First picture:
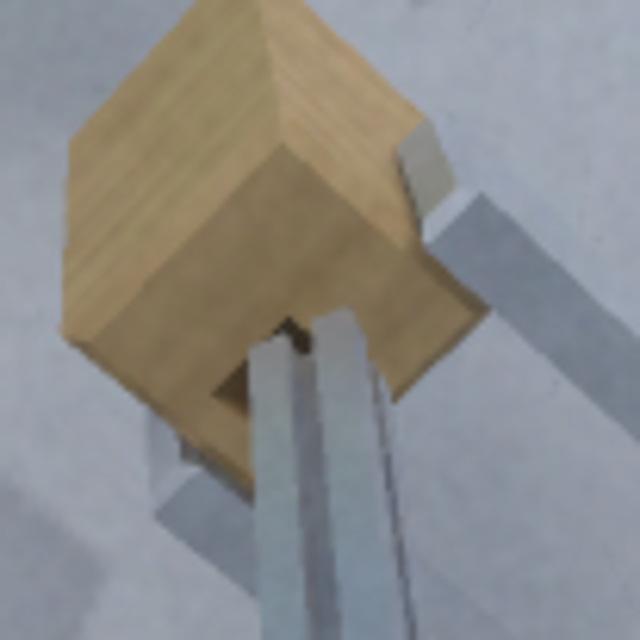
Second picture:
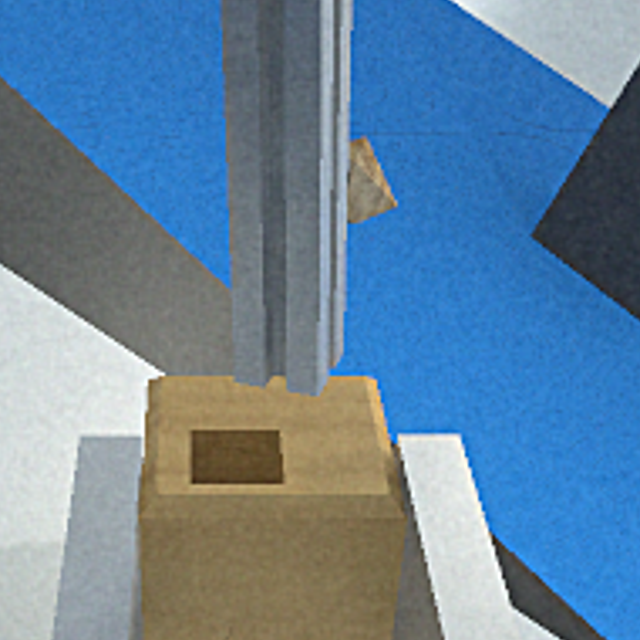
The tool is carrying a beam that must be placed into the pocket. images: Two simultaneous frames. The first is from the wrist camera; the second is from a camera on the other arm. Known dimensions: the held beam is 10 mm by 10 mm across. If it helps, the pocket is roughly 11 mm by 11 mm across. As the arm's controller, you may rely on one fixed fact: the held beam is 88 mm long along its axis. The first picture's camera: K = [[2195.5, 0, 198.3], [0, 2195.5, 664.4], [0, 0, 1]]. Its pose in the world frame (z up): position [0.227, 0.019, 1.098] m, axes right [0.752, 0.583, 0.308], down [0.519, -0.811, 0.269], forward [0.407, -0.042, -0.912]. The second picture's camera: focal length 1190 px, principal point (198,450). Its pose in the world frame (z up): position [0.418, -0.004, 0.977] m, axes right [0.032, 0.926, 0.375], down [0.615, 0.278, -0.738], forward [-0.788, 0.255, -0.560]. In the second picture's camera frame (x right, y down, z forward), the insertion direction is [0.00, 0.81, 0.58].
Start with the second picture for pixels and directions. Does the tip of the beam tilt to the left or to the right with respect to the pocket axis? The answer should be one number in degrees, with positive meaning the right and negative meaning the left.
3

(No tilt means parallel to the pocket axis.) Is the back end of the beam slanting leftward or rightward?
It slants leftward.

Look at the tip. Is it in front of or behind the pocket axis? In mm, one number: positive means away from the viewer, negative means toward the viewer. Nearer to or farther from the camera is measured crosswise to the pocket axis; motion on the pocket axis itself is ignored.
4

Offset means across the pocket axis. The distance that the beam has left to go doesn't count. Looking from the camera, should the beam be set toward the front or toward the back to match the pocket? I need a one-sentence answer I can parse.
It should be set toward the front.

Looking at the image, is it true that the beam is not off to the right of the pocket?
No

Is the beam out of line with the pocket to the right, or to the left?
right

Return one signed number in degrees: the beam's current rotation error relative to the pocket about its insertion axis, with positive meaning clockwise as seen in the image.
22

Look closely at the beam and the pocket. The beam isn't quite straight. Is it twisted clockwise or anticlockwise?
clockwise

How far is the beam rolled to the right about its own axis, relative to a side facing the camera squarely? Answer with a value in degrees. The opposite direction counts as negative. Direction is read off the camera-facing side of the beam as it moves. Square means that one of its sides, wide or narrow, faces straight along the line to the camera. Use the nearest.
-18
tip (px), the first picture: (320,371)
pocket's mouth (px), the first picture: (290,390)
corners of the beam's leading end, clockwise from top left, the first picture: (248,348), (349,305), (391,395), (292,436)
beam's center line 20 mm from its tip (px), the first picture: (331,478)
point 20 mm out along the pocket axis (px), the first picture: (306,485)
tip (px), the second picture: (289,367)
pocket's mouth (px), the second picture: (236,455)
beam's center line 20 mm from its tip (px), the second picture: (288,206)
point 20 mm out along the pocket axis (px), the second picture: (239,306)
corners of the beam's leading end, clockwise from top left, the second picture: (263,340), (343,352), (318,396), (234,382)
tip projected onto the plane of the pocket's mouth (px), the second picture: (286,440)
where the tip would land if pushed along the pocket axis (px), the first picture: (311,326)

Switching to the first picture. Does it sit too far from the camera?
No.

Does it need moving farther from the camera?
Yes.
